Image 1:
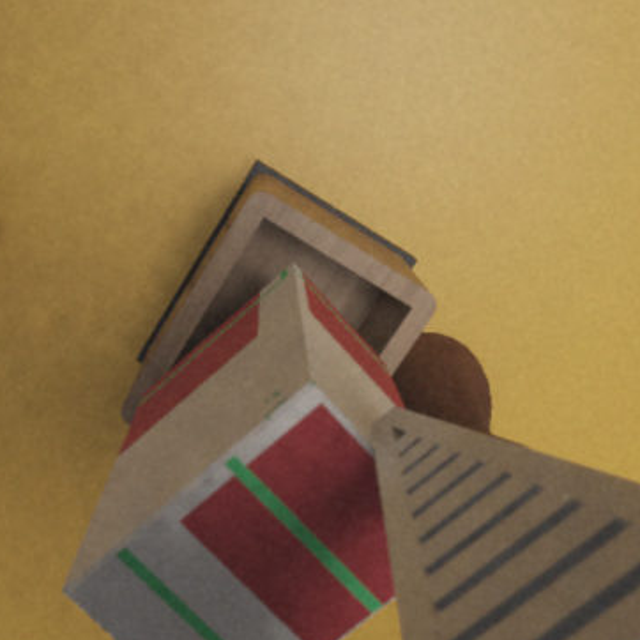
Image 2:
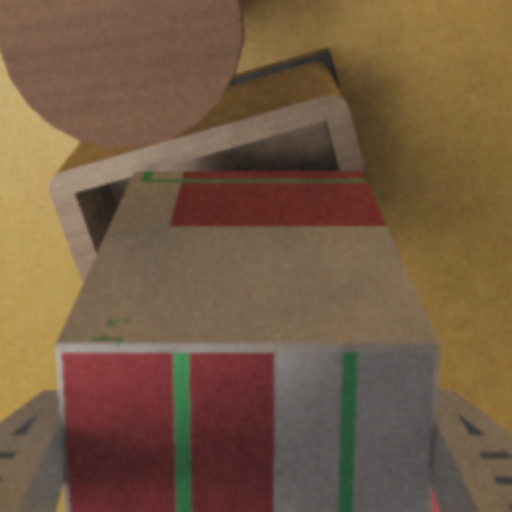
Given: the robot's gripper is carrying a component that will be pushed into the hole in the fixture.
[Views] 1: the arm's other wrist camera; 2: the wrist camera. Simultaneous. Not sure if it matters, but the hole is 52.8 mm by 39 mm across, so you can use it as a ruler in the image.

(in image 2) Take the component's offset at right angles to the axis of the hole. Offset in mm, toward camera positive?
1.0 mm

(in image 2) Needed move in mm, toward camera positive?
-1.0 mm

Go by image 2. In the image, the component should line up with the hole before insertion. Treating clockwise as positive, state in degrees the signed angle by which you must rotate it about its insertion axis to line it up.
-16°

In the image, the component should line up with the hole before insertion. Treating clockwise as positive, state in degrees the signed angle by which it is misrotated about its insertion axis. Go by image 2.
+16°
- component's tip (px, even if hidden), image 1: (264, 377)
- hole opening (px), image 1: (276, 360)
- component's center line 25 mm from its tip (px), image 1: (263, 420)
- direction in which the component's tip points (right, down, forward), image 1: [0.00, -0.24, 0.97]
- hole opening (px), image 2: (227, 245)
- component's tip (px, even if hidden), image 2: (248, 243)
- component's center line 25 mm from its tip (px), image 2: (248, 293)
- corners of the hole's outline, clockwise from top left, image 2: (74, 192), (326, 120), (375, 295), (134, 361)
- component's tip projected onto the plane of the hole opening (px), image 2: (248, 241)
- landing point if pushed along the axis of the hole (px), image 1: (264, 375)
